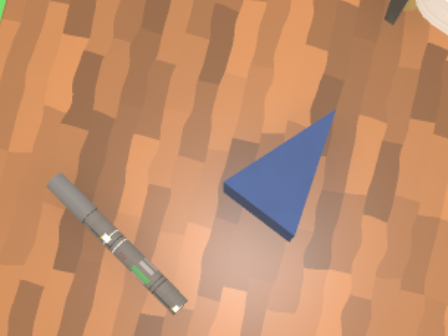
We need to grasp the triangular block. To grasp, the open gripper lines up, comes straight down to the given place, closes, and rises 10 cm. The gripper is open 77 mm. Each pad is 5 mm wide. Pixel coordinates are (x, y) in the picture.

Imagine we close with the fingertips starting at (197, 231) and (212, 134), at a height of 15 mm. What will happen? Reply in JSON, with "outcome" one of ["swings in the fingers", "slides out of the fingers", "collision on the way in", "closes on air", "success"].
{"outcome": "closes on air"}
